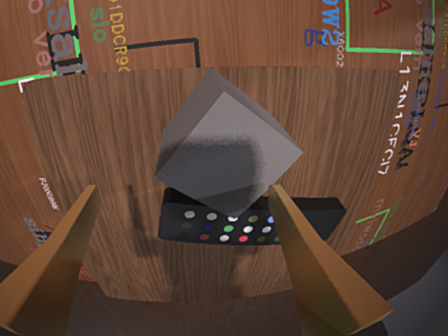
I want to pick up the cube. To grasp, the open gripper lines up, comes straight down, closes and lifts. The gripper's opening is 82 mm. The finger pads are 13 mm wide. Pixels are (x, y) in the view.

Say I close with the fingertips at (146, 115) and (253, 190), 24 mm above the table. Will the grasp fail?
No.
